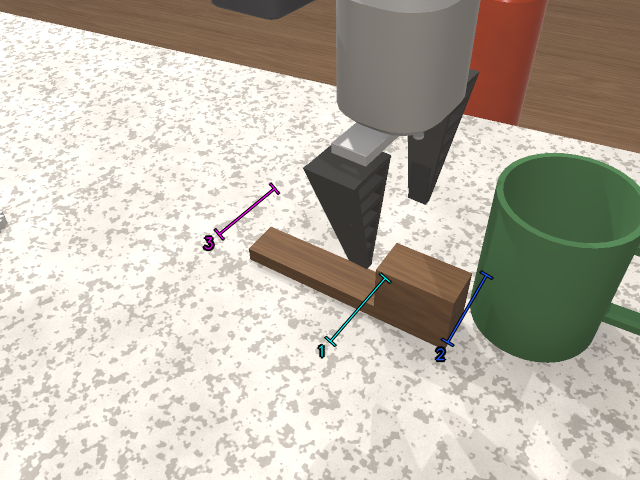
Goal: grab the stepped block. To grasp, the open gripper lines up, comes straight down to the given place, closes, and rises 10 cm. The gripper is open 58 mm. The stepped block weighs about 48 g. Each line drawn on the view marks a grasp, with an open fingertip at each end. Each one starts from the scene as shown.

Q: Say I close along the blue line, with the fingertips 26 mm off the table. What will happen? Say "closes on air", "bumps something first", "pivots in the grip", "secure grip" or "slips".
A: bumps something first

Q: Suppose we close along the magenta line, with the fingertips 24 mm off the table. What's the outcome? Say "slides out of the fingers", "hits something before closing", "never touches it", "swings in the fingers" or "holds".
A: never touches it
